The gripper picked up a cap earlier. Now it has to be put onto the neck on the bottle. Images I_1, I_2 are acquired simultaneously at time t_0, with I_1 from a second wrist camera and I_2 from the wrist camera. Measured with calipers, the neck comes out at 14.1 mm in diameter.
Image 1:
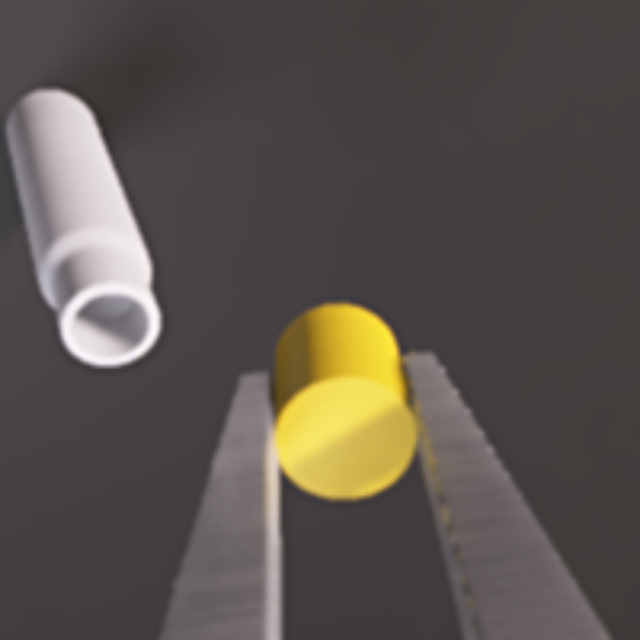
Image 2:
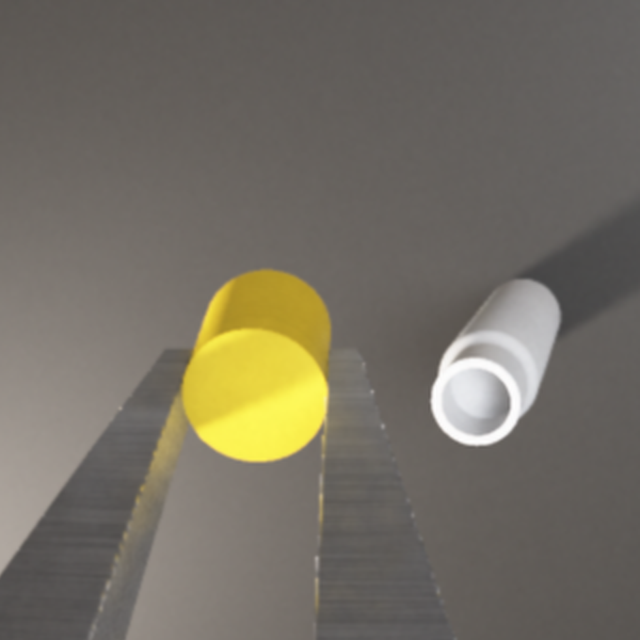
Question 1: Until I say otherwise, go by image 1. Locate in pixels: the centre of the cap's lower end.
(336, 360)

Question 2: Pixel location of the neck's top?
(111, 326)

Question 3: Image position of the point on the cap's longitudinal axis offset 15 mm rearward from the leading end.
(342, 406)

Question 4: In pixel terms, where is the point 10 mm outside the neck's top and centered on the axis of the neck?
(122, 362)

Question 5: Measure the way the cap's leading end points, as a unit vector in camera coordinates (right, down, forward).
[-0.13, -0.50, 0.86]

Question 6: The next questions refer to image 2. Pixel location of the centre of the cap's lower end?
(268, 329)

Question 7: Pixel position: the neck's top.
(475, 402)

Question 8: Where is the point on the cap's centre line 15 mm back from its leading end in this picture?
(260, 367)

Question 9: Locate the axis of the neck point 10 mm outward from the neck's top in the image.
(466, 419)

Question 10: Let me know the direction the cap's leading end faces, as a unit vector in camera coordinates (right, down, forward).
[-0.04, -0.34, 0.94]

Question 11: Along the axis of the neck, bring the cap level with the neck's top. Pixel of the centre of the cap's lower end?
(284, 319)

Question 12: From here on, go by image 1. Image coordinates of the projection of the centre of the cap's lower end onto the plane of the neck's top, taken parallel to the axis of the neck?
(320, 334)

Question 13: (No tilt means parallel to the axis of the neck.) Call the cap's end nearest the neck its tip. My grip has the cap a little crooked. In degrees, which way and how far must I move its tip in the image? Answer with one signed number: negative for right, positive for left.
12.3°

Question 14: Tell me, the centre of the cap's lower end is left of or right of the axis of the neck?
Right

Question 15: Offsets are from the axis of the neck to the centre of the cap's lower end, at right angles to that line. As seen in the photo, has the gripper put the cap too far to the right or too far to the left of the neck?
It has put it too far to the right.

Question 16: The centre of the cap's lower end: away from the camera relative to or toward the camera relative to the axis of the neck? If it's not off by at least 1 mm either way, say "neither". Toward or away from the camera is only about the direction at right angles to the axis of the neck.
Away

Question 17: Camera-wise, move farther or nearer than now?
Nearer

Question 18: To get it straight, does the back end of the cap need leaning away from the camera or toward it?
Away from the camera

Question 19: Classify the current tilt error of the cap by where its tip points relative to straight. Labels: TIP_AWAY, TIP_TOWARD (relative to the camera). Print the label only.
TIP_AWAY
